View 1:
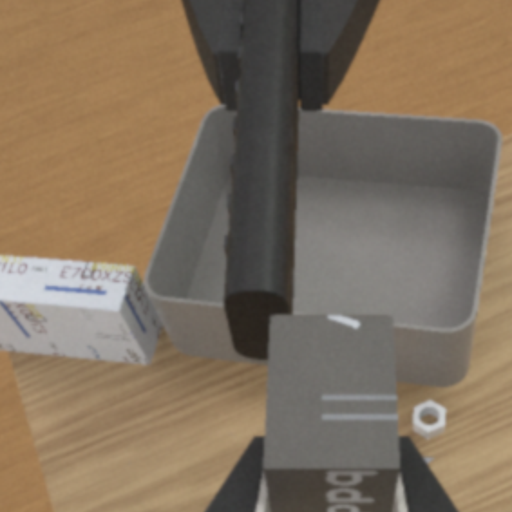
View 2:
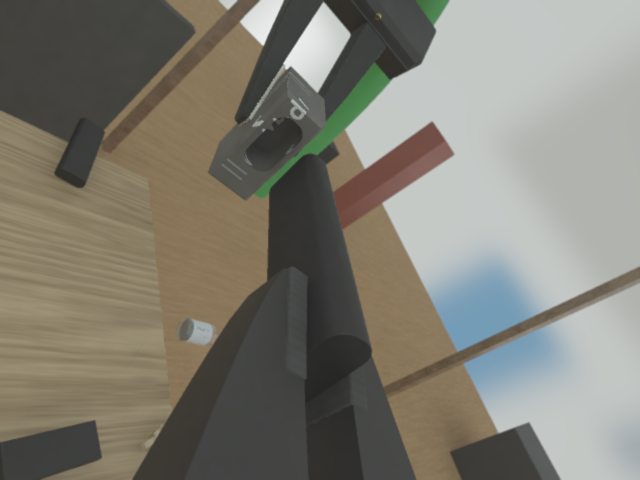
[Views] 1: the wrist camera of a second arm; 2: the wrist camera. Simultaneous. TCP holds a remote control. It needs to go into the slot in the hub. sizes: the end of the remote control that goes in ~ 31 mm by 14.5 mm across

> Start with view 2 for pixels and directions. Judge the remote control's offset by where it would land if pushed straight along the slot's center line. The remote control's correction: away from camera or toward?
Toward the camera.
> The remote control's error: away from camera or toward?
Away from the camera.
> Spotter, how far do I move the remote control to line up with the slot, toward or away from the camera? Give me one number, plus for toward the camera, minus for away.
+9.8 mm
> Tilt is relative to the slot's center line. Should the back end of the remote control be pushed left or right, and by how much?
Left, 4°
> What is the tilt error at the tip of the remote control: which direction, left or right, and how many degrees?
Left, 4°
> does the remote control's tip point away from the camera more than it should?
yes
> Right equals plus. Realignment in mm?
-13.2 mm
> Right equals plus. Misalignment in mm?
13.2 mm
